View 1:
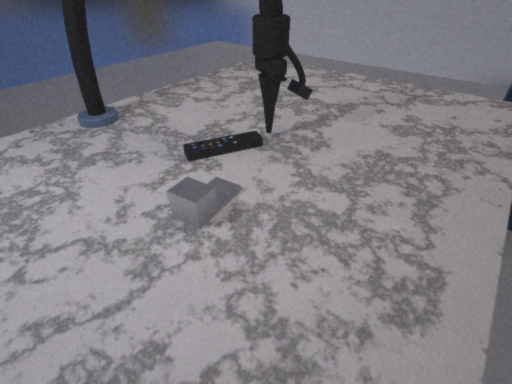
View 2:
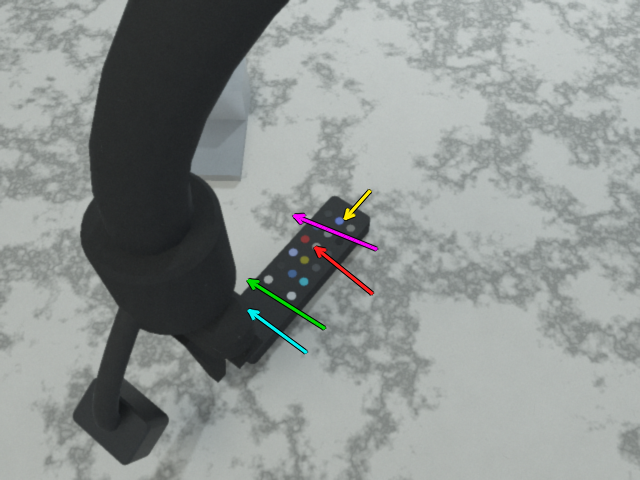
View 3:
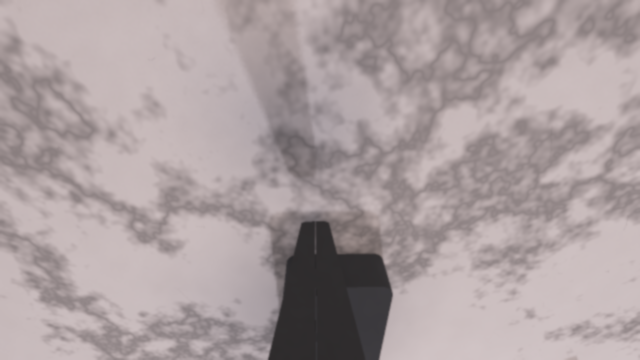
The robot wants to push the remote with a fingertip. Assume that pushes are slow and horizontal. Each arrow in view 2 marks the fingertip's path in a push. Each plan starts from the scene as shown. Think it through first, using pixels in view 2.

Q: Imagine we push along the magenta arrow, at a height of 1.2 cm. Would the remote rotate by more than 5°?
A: Center of mass: (295, 275)
Path: (375, 248) to (295, 216)
Looking along the push, its line passes 5.0 cm right of the center of mass.
Pushing on the right turns it counterclockwise.
Answer: Yes

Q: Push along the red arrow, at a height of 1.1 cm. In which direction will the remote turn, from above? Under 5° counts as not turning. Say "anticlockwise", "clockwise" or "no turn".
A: Center of mass: (295, 275)
Path: (371, 293) to (316, 248)
Looking along the push, its line passes 2.9 cm right of the center of mass.
Pushing on the right turns it counterclockwise.
Answer: anticlockwise
